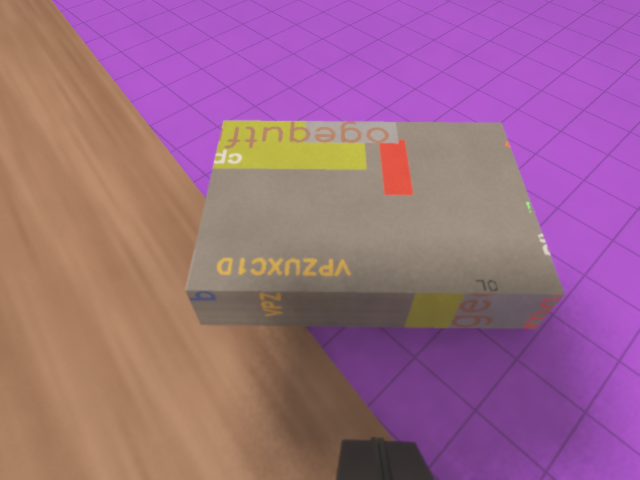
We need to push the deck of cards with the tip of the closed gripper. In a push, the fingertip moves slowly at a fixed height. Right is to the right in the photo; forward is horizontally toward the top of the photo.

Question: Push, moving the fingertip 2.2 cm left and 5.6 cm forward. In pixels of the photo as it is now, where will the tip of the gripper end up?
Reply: (277, 223)

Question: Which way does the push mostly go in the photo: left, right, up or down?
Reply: up

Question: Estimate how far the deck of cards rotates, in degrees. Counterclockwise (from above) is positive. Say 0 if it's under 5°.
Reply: -27

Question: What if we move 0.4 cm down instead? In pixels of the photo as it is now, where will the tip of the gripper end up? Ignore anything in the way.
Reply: (374, 460)

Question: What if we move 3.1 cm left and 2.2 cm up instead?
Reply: (180, 421)
